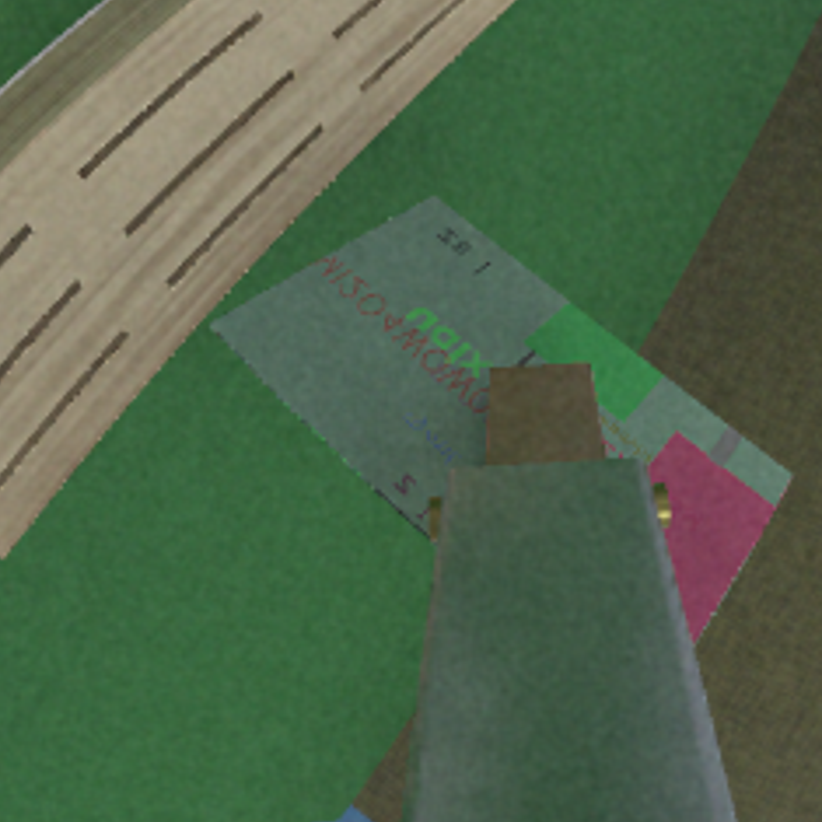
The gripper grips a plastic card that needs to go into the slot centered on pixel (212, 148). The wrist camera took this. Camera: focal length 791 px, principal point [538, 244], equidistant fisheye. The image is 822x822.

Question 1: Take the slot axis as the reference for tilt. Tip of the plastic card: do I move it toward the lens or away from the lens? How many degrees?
Away from the lens, 18°
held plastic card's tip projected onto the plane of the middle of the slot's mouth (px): [182, 187]
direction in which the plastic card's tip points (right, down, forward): [-0.76, -0.59, 0.26]
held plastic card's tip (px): [332, 253]

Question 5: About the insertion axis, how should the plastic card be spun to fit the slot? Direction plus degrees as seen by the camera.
CCW 23°

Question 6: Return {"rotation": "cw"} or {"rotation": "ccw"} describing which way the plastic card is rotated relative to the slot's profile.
{"rotation": "cw"}
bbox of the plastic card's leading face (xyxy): [216, 197, 428, 322]

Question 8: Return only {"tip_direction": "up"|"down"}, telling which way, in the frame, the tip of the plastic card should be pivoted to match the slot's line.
{"tip_direction": "down"}

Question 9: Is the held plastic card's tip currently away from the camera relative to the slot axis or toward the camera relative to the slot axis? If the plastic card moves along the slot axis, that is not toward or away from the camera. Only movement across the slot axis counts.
toward

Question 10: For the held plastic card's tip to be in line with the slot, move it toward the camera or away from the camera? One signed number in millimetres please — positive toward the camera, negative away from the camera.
-3.9
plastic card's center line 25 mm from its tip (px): [436, 343]
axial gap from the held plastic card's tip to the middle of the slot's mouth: 54.7 mm
